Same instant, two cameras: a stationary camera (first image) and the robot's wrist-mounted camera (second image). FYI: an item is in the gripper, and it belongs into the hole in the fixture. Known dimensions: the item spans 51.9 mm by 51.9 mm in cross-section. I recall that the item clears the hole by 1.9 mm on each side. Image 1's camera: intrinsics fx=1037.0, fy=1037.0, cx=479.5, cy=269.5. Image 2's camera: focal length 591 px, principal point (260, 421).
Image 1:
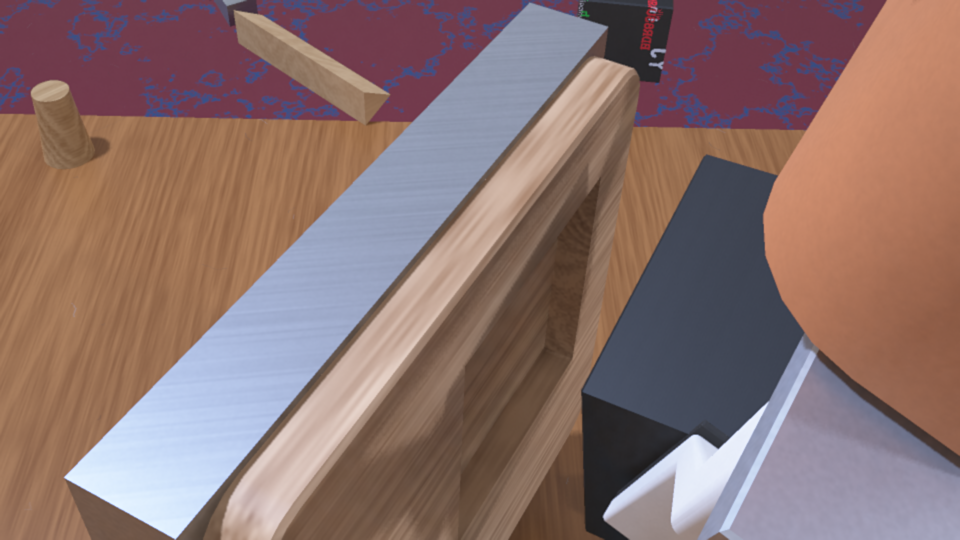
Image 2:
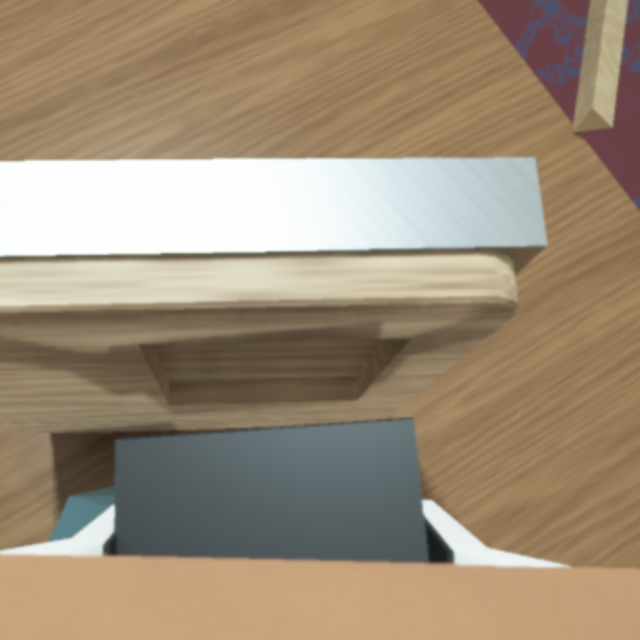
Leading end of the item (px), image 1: (641, 349)
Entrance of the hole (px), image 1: (528, 361)
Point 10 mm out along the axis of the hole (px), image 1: (574, 381)
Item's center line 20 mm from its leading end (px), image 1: (749, 389)
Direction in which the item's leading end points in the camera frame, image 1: [-0.88, -0.32, 0.34]
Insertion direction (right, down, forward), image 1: [-0.88, -0.36, 0.31]
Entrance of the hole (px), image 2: (269, 377)
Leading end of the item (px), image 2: (277, 454)
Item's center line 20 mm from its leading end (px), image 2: (281, 550)
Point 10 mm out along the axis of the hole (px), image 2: (270, 417)
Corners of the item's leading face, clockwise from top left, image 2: (115, 437), (413, 416), (392, 466), (190, 478)
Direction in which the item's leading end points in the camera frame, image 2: [-0.04, -0.97, 0.24]
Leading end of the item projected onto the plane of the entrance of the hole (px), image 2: (273, 357)
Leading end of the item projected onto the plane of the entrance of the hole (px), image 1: (534, 305)

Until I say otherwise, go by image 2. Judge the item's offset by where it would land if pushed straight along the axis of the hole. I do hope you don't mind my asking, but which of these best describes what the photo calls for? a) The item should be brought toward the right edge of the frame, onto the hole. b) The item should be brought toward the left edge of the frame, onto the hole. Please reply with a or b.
b

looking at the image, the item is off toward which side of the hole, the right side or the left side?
the right side

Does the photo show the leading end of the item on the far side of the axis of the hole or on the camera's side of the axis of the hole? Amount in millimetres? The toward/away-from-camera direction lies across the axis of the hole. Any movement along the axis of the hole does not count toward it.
Camera's side, 16 mm

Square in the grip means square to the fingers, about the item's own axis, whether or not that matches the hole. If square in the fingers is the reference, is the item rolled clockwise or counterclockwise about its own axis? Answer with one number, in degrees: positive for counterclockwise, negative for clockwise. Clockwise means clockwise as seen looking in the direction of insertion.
7

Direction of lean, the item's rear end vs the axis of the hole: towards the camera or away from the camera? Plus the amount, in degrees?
Towards, 3°

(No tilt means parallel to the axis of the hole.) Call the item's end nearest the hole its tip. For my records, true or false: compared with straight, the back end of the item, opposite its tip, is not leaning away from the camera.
True

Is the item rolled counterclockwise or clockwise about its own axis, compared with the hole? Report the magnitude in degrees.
Counterclockwise, 11°
